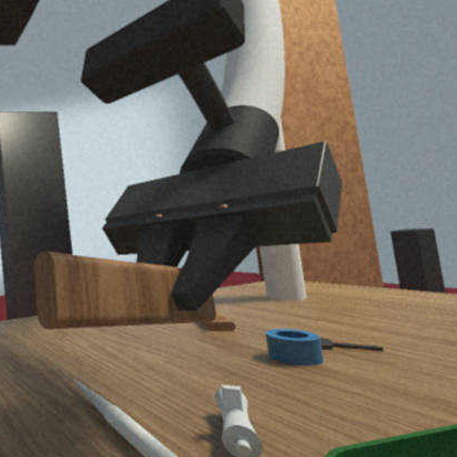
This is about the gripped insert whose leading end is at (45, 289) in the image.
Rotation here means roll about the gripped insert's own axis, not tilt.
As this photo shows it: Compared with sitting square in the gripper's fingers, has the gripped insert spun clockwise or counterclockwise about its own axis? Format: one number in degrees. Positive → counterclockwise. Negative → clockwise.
+4

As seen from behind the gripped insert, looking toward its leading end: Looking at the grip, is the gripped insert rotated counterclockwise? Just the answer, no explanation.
no
